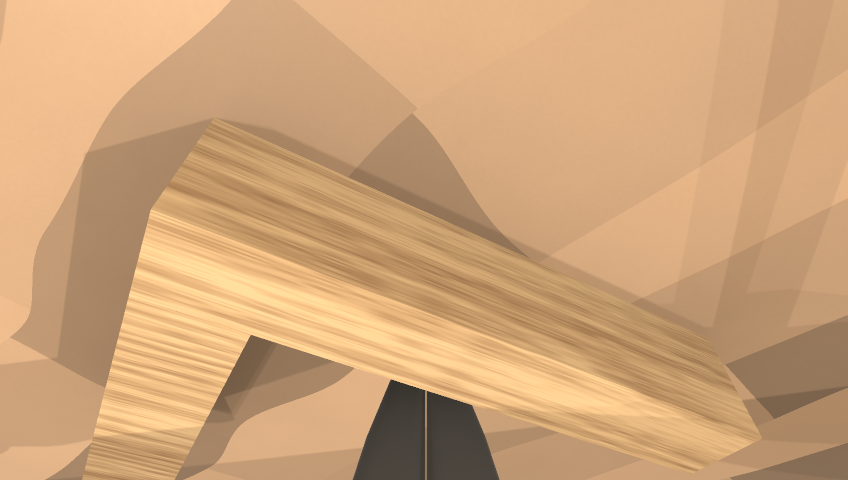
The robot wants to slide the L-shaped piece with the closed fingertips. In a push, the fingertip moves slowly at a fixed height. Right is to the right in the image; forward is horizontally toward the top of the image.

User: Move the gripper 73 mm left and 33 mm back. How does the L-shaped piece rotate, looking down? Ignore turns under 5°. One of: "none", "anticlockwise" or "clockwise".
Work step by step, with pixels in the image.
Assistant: The push goes from (425, 380) to (152, 450).
In the image, it goes mostly left.
The center of mass is at (361, 340). Projected to the push's height, it's at (359, 356).
The push's line passes below the center of mass.
Pushing left, below the center of mass, turns it clockwise.
Answer: clockwise

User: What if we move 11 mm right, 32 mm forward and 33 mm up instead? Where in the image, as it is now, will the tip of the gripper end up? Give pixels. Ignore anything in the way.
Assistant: (512, 461)

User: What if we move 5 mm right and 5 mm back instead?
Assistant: (446, 393)

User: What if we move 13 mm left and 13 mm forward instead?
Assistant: (364, 344)

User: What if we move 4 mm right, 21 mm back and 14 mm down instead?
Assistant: (441, 379)
